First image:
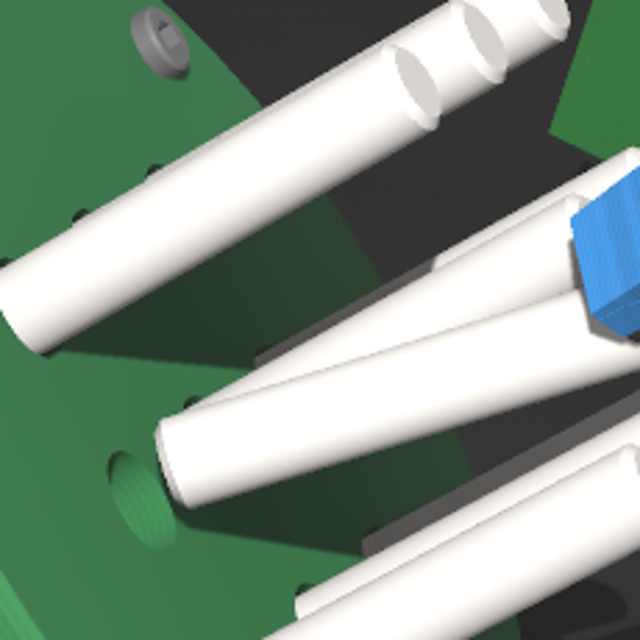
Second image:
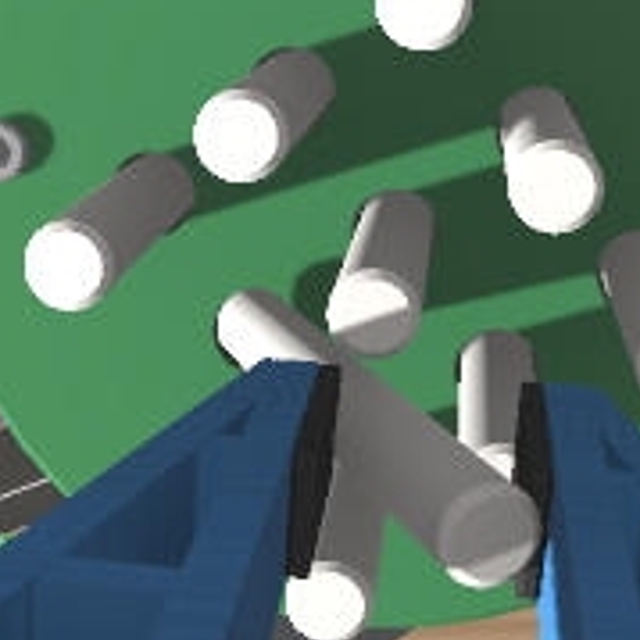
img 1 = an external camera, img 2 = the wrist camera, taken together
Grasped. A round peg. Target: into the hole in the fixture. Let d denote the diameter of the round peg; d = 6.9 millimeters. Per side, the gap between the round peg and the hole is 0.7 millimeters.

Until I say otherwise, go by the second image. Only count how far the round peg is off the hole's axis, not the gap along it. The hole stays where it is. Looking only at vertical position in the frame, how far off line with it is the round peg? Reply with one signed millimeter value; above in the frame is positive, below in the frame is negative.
+2 mm

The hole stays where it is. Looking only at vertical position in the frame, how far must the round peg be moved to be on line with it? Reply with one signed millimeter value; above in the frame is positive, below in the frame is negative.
-2 mm

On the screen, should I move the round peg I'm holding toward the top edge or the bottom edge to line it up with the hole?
bottom

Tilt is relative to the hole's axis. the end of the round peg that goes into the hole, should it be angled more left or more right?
right
